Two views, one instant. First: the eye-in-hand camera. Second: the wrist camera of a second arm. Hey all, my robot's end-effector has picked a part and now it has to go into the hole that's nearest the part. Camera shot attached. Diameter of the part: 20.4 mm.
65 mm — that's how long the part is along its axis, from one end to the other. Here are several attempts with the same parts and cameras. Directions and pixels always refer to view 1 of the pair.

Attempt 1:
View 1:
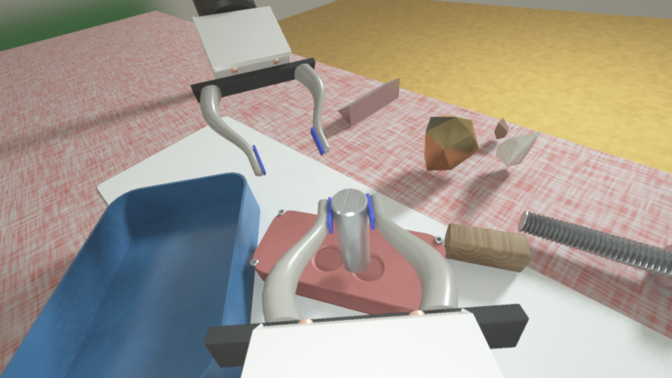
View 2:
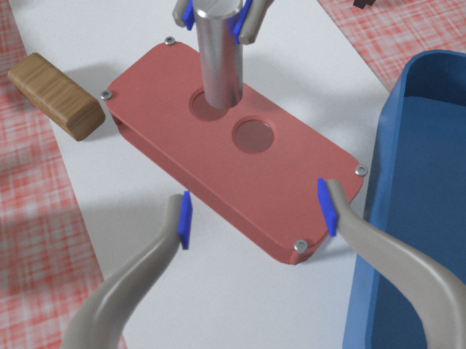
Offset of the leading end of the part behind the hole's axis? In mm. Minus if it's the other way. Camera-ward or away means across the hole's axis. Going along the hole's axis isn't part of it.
-1
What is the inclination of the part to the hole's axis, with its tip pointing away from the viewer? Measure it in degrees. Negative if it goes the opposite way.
-1
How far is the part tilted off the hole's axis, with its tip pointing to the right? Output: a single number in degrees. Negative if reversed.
0
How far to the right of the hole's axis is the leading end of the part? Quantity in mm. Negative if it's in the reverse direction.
-8
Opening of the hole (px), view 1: [367, 266]
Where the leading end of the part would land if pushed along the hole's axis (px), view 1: [356, 268]

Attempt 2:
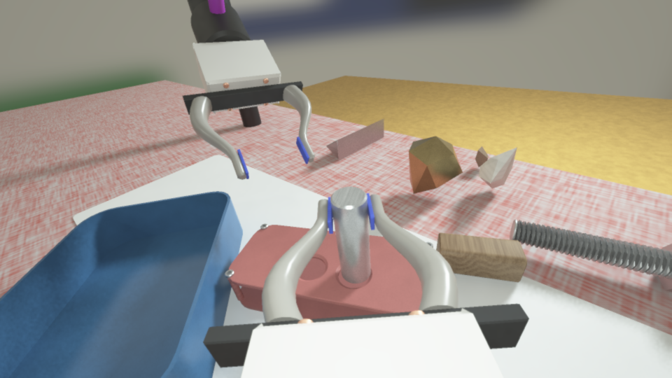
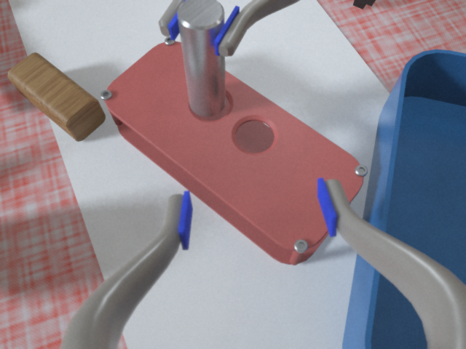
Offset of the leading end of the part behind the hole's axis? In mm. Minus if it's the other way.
1
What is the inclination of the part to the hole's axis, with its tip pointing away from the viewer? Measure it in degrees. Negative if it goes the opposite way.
2
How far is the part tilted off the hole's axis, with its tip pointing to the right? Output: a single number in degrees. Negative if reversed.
0
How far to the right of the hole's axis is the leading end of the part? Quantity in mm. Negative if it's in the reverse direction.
2
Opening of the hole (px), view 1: [353, 273]
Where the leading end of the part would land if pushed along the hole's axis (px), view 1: [356, 272]

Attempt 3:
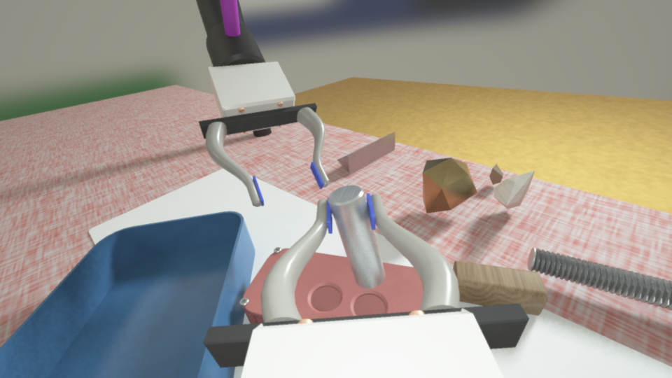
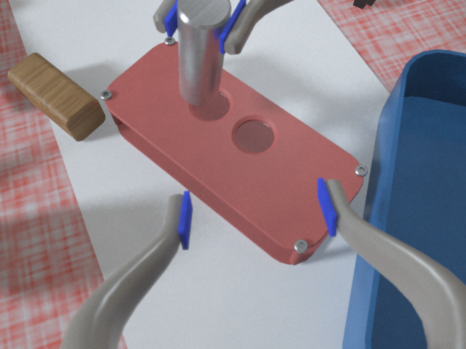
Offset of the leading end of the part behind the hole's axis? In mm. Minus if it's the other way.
7
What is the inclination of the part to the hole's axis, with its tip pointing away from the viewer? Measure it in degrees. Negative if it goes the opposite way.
-5
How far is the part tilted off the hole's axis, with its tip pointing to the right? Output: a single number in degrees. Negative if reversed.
10
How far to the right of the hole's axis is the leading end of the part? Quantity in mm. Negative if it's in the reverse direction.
2
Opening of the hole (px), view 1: [369, 305]
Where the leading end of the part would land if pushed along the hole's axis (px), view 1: [371, 296]

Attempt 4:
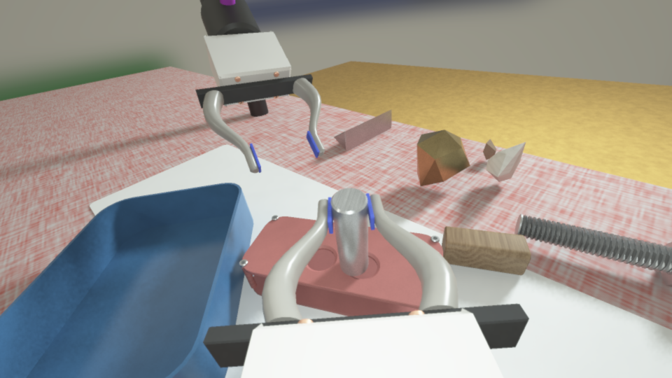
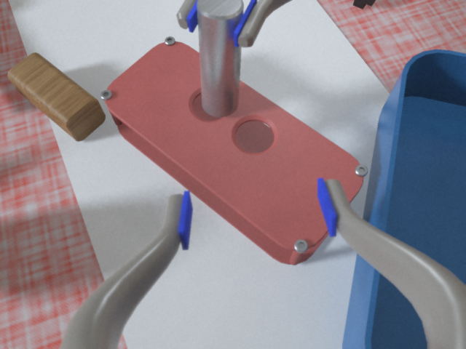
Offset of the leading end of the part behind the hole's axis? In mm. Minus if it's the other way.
0
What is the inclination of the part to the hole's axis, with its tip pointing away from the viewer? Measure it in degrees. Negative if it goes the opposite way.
7
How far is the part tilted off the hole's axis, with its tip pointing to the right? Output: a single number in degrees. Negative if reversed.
-1
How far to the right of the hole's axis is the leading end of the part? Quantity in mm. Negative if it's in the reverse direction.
-6
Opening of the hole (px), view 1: [362, 264]
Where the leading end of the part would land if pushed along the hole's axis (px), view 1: [354, 265]

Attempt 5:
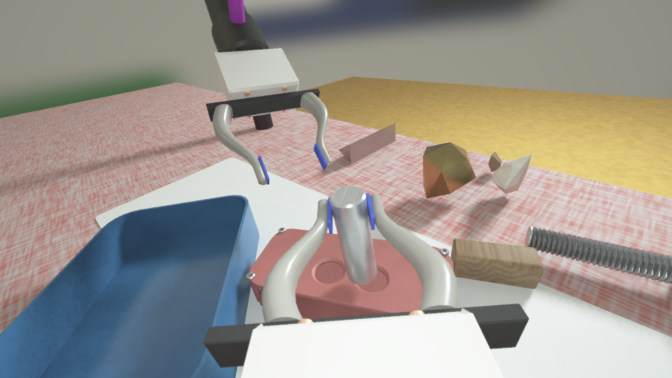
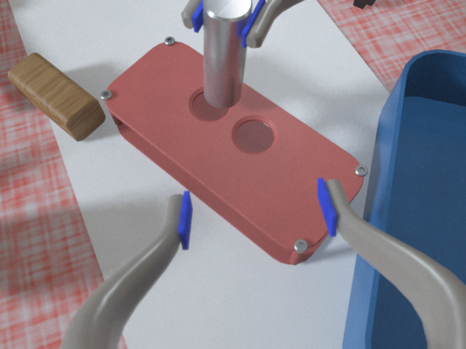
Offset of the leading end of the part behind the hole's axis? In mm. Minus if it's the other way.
-3
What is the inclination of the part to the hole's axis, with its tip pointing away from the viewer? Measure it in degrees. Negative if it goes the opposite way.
0
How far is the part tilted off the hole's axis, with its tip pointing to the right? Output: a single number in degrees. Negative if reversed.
4
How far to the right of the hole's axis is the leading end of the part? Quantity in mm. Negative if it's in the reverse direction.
-6
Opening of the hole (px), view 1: [371, 277]
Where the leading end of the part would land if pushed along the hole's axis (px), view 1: [362, 281]

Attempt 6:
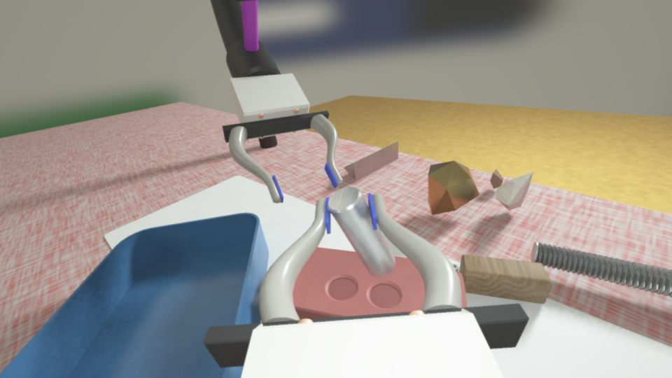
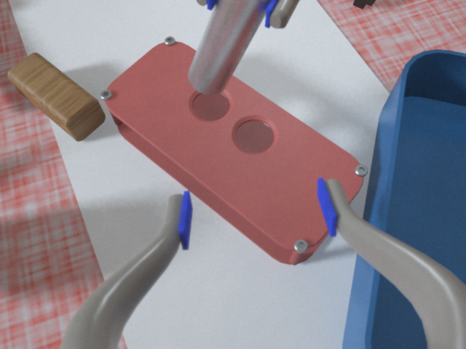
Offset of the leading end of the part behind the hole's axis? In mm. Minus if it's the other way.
3
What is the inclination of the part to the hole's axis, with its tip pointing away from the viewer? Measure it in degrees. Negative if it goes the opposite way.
10
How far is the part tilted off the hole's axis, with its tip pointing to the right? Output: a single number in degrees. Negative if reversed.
17
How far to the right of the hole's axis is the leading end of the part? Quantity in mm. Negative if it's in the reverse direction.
-1
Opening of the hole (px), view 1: [384, 293]
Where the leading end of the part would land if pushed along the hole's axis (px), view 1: [382, 290]
